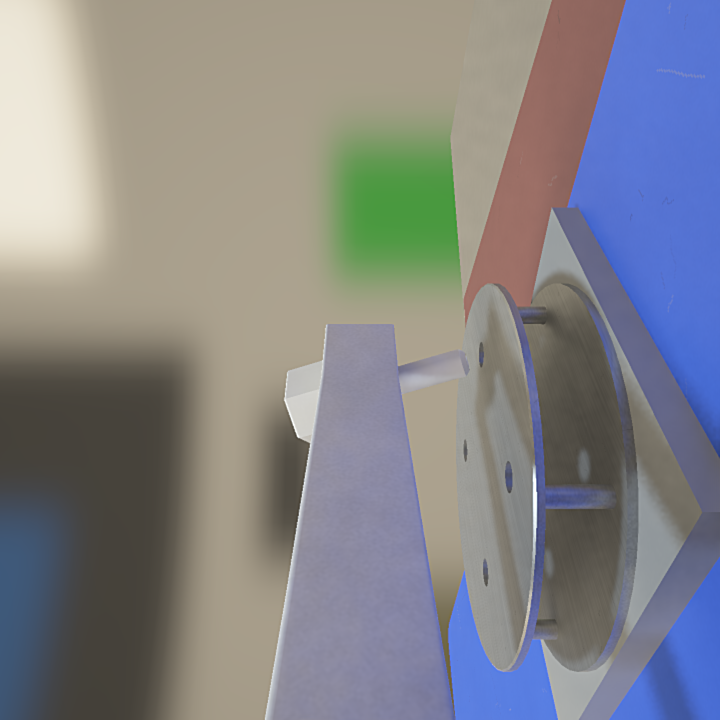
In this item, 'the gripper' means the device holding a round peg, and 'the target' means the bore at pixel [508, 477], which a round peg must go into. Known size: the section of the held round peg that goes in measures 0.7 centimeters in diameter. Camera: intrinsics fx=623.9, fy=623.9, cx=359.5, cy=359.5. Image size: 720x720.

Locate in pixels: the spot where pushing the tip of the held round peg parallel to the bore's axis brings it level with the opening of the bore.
(499, 361)
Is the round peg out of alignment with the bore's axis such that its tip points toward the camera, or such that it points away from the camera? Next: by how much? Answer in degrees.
14° toward
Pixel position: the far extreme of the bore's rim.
(505, 475)
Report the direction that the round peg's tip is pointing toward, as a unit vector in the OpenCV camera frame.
[0.94, -0.28, -0.21]
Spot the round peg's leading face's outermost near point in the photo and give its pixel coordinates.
(466, 360)
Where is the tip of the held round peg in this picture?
(467, 361)
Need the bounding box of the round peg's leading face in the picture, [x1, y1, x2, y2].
[464, 352, 469, 370]
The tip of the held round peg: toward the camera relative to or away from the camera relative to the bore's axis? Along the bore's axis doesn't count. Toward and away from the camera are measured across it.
Away
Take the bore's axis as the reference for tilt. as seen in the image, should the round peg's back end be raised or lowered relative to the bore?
it should be raised.
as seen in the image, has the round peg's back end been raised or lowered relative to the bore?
it's been lowered.
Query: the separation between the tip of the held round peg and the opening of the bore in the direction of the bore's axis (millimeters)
7.7
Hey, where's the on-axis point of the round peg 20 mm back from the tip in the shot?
(389, 383)
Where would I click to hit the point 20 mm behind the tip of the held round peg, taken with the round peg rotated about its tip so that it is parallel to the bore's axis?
(385, 361)
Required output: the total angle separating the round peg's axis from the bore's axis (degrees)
20
